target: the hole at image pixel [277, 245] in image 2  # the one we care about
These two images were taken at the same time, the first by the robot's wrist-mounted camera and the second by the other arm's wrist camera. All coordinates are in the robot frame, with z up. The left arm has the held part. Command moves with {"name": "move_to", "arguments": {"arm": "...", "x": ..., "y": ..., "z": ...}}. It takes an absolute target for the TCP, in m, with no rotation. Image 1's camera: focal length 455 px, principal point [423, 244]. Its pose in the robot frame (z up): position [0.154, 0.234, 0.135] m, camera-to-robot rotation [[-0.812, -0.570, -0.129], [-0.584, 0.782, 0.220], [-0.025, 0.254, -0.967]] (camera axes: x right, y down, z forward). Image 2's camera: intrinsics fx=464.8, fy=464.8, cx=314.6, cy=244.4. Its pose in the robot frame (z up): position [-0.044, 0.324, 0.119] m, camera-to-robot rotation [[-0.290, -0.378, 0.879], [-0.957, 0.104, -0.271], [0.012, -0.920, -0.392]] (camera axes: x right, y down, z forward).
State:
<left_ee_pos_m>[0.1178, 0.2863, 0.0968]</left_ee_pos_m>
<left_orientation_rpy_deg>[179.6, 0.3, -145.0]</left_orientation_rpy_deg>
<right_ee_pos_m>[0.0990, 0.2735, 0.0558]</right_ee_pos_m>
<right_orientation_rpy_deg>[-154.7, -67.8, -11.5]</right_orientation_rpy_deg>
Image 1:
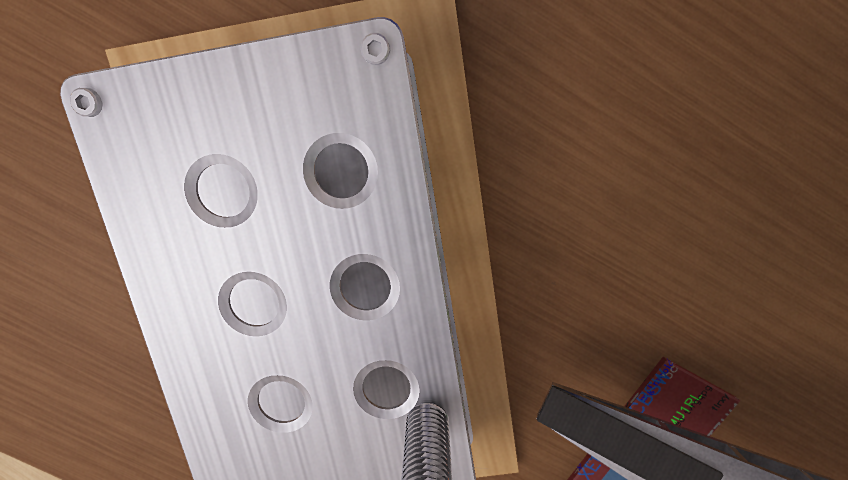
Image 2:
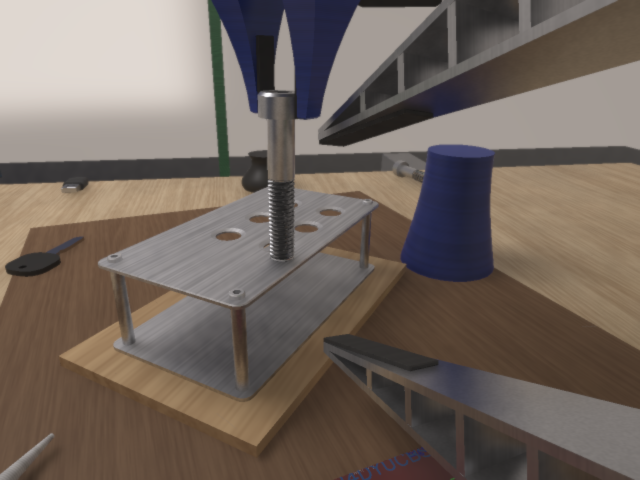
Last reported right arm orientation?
[-154.7, -67.8, -11.5]
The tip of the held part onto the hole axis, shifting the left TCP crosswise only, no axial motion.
{"name": "move_to", "arguments": {"arm": "left", "x": 0.1299, "y": 0.2856, "z": 0.0968}}
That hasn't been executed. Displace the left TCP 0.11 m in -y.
{"name": "move_to", "arguments": {"arm": "left", "x": 0.1178, "y": 0.1763, "z": 0.0968}}
